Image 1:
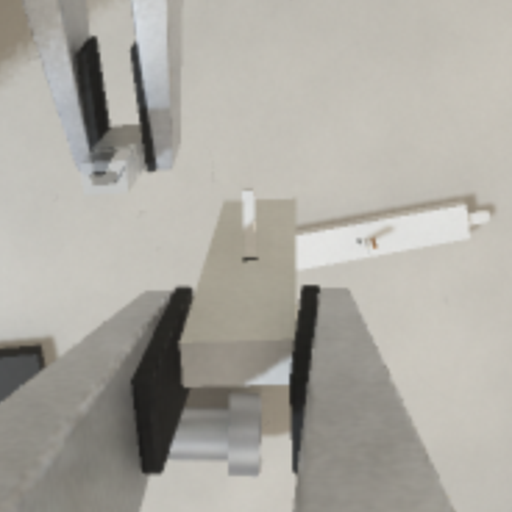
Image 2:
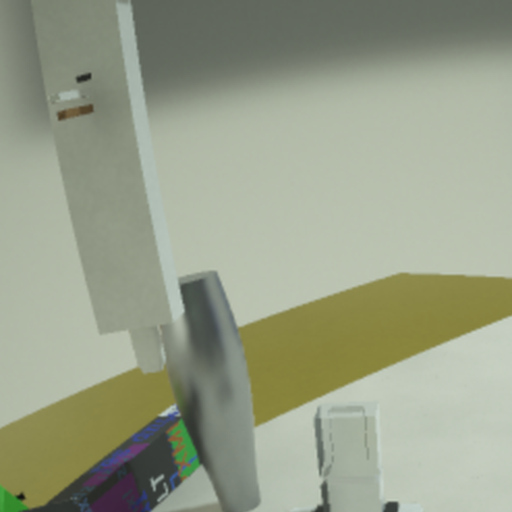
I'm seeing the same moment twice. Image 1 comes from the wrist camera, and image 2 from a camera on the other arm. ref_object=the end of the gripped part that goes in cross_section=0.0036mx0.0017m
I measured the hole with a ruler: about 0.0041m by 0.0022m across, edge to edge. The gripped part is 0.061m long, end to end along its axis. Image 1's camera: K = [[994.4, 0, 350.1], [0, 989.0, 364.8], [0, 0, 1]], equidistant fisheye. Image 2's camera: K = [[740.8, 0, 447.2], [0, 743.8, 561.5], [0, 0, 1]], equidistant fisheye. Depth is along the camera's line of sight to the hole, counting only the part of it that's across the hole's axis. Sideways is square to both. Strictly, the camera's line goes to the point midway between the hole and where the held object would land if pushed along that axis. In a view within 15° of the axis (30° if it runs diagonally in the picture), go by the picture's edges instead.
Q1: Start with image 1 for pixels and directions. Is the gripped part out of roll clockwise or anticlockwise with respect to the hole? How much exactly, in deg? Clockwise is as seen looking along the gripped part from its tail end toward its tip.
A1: 2° clockwise
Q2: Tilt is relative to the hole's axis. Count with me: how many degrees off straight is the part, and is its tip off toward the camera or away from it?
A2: 6 degrees, away from the camera.
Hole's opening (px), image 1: [104, 178]
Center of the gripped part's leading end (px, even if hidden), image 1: [262, 203]
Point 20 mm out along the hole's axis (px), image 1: [70, 223]
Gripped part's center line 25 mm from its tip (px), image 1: [255, 250]
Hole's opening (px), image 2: [346, 409]
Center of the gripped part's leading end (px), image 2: [153, 370]
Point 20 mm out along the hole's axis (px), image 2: [335, 236]
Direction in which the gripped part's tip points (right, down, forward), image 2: [0.06, 0.79, 0.61]
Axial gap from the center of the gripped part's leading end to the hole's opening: 5.3 mm
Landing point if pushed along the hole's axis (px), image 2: [160, 410]
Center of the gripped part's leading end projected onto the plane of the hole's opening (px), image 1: [264, 192]
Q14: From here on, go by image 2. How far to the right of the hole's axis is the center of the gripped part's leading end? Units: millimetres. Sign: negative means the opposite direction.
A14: -22.3
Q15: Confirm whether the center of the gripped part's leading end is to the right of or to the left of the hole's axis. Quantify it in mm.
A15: 22.3 mm left
